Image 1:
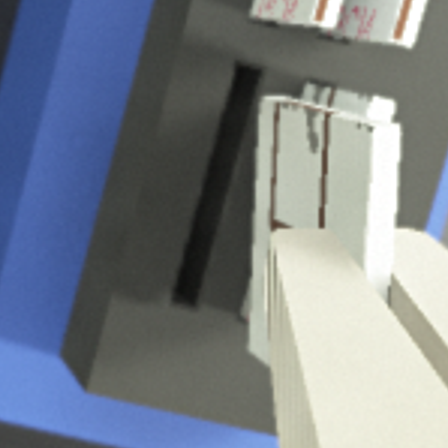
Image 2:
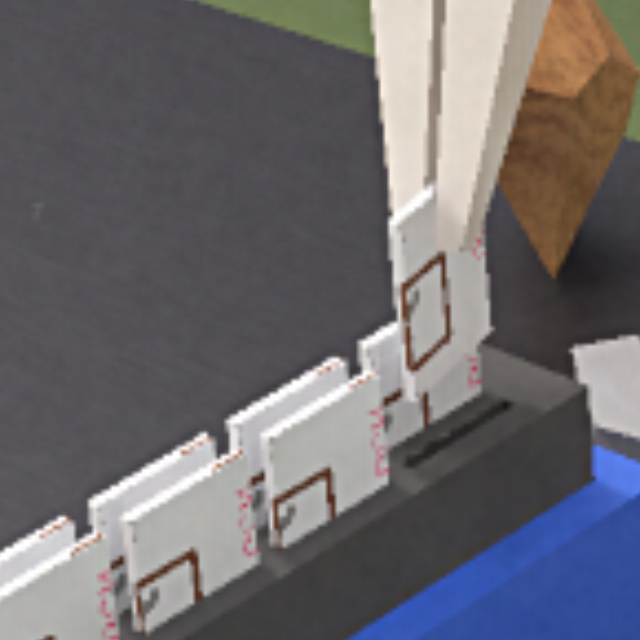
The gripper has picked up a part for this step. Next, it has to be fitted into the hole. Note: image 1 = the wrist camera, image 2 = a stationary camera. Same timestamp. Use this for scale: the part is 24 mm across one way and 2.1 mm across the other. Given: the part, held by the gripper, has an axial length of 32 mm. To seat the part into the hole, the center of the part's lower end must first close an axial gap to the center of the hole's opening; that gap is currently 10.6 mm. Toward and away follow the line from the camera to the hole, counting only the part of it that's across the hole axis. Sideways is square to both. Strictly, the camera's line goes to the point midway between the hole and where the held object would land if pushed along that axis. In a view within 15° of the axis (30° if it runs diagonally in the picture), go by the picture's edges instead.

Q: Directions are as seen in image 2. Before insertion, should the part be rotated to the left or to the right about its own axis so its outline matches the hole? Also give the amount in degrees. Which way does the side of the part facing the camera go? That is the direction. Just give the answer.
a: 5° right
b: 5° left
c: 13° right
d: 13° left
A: d
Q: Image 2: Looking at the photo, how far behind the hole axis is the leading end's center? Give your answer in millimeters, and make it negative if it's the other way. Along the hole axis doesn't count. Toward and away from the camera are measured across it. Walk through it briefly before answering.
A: Image 2: leading end at (448, 365), hole at (457, 432)
Image 1: leading end at (264, 224), hole at (216, 187)
Let g be the gap along the axis, d the offset away from image 2's camera, and s the offset to the right in image 2
s ≈ -0.6 mm
In image 2 it looks 10.6 mm out along the axis: 0.86 g + 0.51 d = 10.6
In image 1 it looks 5.5 mm out along the axis: 0.26 g + 0.82 d - 0.51 s = 5.5
Solving: g = 10.6 mm, d = 3.0 mm
Final answer: 3.0
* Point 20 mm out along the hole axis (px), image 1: (271, 214)
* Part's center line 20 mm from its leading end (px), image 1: (329, 257)
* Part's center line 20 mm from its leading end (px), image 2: (438, 255)
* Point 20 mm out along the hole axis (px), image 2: (448, 323)
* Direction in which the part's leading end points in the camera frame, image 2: [0.10, 0.89, 0.44]
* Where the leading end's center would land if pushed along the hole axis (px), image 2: (453, 423)
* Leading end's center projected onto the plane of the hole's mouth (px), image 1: (236, 209)
